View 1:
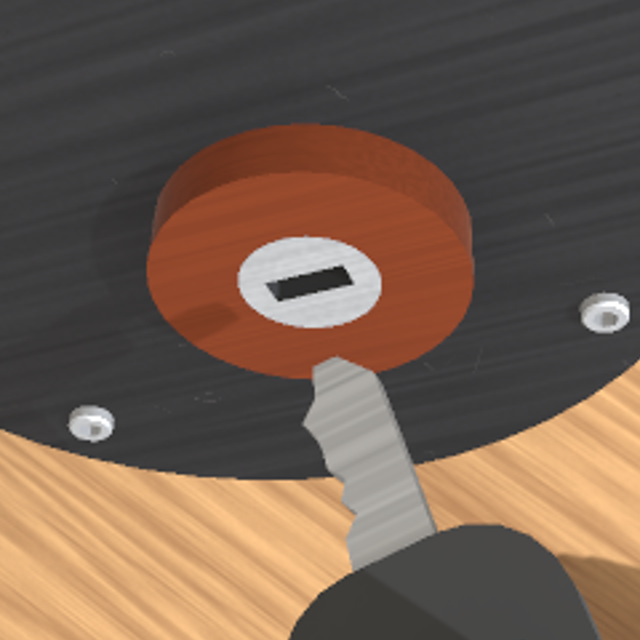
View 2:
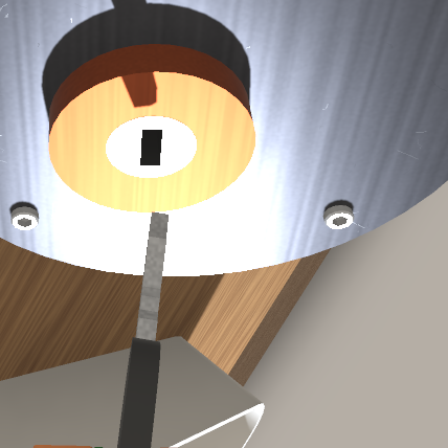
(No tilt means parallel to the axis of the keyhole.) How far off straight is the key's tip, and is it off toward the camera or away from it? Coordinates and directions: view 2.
16°, toward the camera

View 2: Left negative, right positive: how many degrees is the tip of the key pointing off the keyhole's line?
11°

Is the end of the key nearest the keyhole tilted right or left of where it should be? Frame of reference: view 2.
right

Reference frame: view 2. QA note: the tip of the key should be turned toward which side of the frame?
Left

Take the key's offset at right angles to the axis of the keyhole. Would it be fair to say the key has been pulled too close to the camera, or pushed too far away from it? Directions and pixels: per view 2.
pushed

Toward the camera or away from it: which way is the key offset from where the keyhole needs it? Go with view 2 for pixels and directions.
Away

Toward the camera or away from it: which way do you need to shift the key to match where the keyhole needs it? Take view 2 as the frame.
Toward
